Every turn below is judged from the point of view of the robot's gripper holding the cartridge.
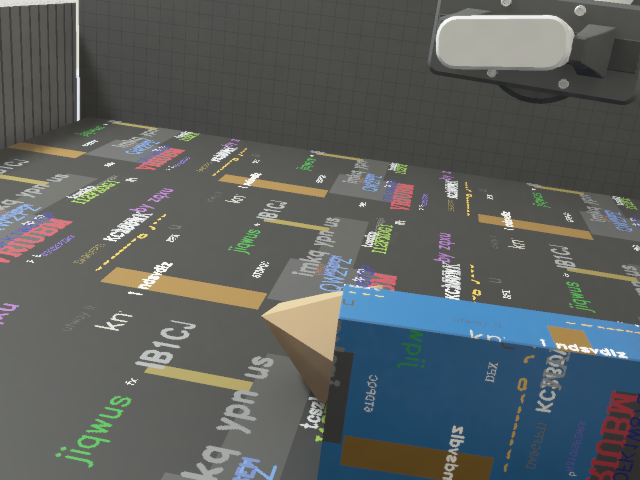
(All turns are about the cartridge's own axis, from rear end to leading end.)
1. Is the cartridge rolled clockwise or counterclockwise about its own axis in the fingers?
Clockwise
